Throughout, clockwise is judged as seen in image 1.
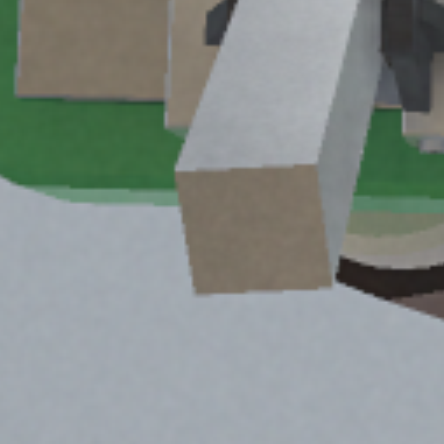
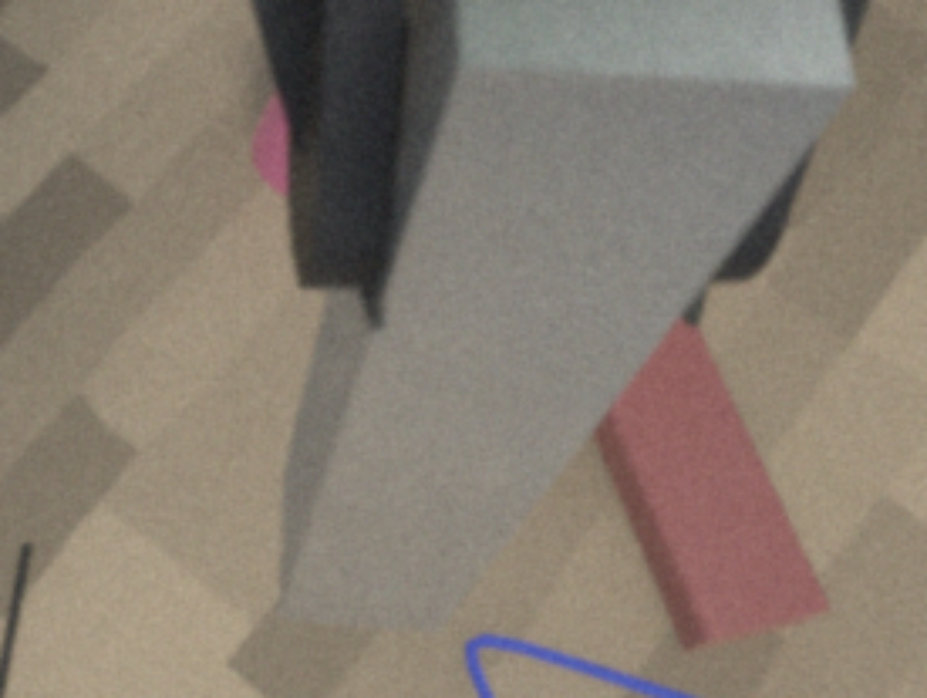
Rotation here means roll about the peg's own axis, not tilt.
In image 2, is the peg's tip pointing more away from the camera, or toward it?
away
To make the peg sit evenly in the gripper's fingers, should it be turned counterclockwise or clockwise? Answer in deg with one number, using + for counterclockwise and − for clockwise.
-5
